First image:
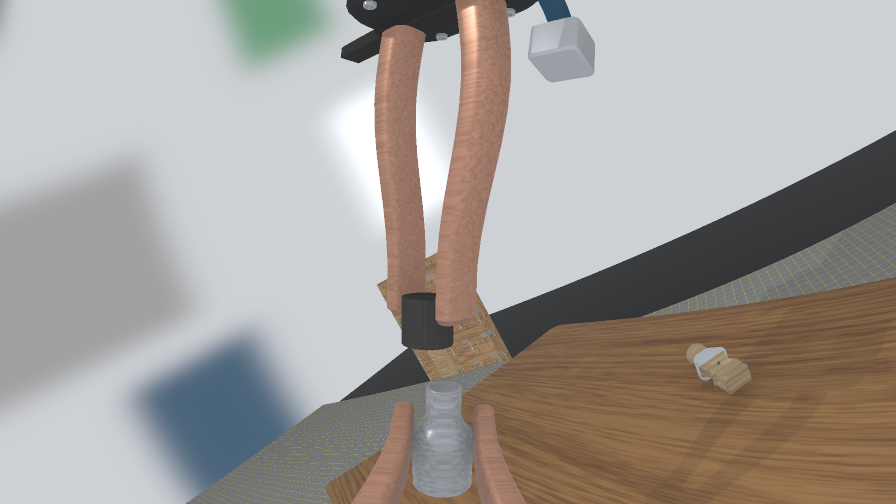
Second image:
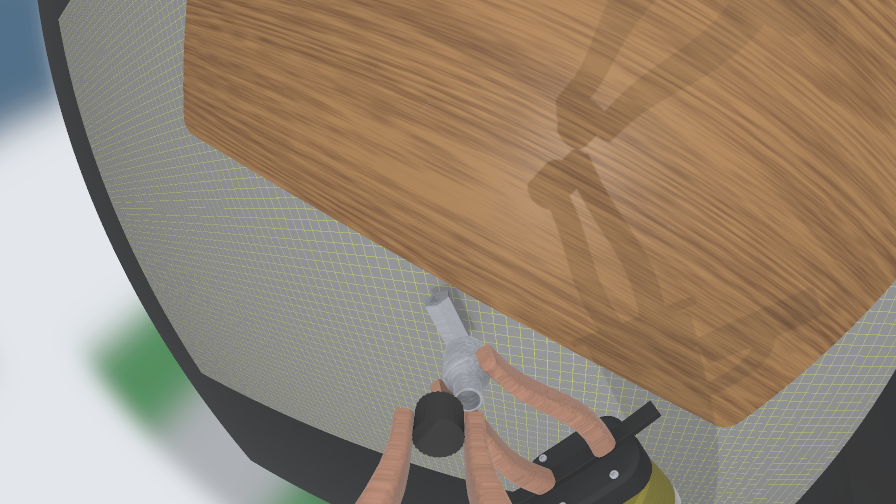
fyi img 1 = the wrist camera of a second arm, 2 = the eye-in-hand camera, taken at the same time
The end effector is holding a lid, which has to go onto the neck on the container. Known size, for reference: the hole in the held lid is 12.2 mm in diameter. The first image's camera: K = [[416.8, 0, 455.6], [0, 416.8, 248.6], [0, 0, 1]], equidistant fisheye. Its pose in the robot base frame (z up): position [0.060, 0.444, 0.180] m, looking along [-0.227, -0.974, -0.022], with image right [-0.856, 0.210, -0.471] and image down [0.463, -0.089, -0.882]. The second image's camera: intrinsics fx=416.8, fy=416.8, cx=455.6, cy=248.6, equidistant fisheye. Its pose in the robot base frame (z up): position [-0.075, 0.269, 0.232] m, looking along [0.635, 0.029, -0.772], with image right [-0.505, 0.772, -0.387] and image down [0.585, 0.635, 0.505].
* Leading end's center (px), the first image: (427, 343)
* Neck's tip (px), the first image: (443, 386)
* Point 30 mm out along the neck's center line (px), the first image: (446, 294)
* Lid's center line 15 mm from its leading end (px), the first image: (428, 299)
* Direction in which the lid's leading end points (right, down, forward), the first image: [-0.03, 1.00, 0.04]
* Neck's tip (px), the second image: (468, 400)
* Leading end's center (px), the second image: (439, 410)
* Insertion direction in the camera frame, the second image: [-0.01, -0.25, 0.97]
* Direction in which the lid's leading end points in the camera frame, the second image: [-0.01, -0.25, 0.97]
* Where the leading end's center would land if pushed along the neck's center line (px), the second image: (440, 392)
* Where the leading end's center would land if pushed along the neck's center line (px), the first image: (426, 375)
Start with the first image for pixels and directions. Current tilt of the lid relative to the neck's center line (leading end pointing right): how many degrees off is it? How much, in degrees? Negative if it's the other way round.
0
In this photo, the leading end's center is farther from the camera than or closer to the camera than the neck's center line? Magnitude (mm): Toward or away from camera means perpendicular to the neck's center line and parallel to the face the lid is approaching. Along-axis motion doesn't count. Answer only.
Farther, 9.8 mm
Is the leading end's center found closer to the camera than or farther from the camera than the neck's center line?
Farther
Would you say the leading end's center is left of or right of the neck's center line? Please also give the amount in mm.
Left, 5.7 mm
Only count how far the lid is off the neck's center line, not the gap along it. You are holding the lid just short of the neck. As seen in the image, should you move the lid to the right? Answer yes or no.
Yes
